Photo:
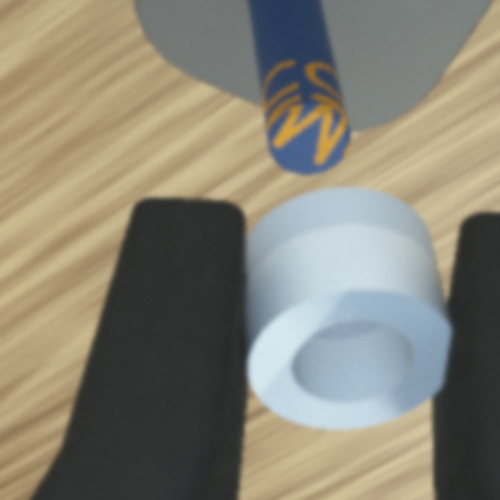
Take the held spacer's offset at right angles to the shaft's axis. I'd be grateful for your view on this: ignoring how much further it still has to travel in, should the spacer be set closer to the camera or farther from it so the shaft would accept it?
farther
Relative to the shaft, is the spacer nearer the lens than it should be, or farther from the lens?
Nearer
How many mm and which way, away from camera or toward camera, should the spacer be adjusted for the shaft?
2.0 mm away from the camera.
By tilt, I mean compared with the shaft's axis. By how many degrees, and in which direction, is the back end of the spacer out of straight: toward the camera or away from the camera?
6°, away from the camera
